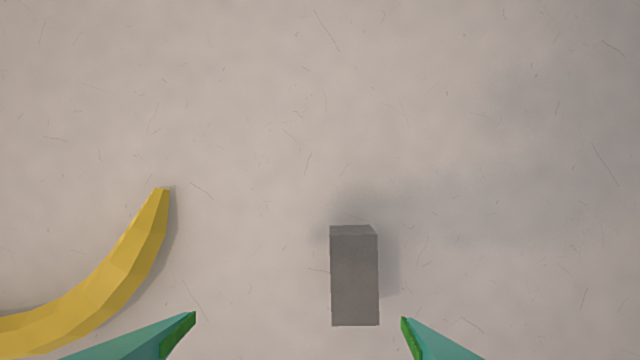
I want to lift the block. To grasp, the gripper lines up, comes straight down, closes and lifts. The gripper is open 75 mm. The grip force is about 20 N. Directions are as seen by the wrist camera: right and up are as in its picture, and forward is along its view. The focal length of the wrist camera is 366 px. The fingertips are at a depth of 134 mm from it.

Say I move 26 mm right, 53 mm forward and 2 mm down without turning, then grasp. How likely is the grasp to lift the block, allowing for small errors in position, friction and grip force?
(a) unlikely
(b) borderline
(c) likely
b
